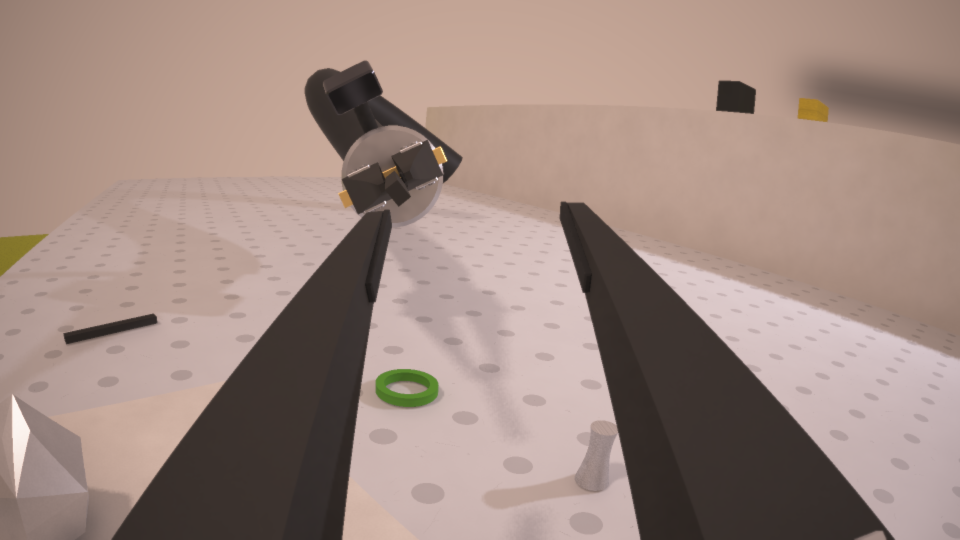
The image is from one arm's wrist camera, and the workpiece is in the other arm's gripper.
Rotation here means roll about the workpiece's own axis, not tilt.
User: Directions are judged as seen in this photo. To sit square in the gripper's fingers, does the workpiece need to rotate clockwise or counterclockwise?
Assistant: Clockwise
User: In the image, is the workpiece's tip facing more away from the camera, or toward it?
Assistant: Toward
